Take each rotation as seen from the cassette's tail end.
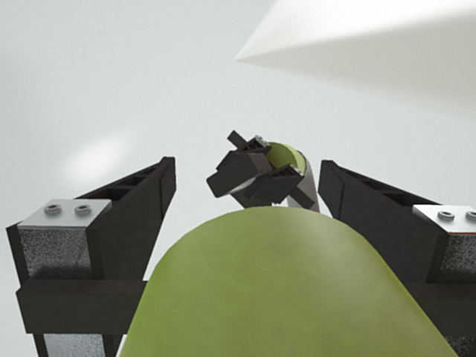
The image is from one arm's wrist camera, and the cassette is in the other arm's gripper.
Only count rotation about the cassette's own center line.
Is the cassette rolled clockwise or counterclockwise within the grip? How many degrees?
counterclockwise, 18°
